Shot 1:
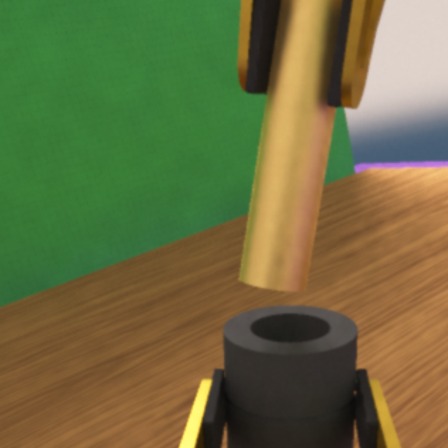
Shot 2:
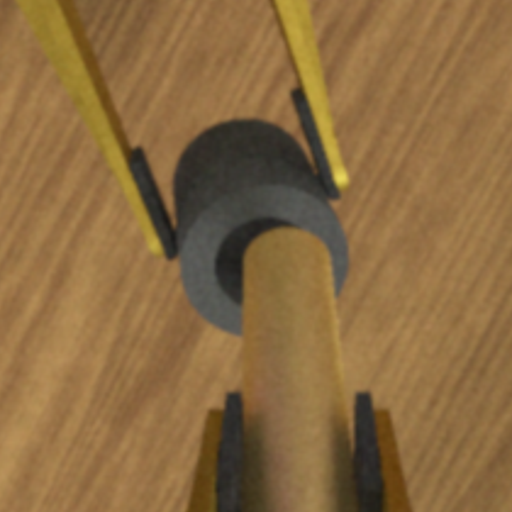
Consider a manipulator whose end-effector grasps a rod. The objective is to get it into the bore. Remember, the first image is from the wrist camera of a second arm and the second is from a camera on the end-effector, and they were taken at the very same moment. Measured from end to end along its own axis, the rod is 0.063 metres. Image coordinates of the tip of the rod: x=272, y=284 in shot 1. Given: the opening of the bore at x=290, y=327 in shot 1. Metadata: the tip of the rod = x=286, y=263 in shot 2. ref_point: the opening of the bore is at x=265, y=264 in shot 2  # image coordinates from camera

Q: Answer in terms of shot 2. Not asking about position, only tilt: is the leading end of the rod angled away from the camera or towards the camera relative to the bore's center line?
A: Towards
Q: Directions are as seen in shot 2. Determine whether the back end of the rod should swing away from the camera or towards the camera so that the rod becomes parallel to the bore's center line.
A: Towards
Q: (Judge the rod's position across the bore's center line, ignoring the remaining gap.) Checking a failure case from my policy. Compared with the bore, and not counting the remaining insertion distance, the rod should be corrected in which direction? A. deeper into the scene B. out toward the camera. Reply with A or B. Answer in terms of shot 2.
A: A
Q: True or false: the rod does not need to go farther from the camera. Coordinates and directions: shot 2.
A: False
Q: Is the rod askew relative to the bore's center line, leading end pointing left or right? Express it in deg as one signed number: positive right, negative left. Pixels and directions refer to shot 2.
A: 9
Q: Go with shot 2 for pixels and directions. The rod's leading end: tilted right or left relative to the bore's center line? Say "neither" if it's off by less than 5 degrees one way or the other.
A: Right
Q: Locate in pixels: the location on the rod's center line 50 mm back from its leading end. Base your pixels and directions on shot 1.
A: x=309, y=51
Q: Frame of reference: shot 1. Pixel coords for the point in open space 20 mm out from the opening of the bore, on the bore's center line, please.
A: x=290, y=244
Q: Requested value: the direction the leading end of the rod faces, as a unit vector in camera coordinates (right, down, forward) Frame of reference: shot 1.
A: [-0.16, 0.98, 0.14]
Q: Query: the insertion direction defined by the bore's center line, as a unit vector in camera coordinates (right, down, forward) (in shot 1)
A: [0.00, 0.96, 0.28]
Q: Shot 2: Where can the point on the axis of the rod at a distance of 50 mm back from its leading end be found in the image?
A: x=298, y=490
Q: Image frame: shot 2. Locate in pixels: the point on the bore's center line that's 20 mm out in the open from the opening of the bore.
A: x=279, y=315
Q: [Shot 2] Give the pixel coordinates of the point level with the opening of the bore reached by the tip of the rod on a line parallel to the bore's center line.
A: x=277, y=235
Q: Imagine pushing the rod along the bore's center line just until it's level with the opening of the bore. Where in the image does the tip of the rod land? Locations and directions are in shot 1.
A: x=272, y=334
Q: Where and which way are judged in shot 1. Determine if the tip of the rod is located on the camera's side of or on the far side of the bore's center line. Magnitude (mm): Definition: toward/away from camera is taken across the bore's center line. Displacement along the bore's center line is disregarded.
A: Camera's side, 5 mm
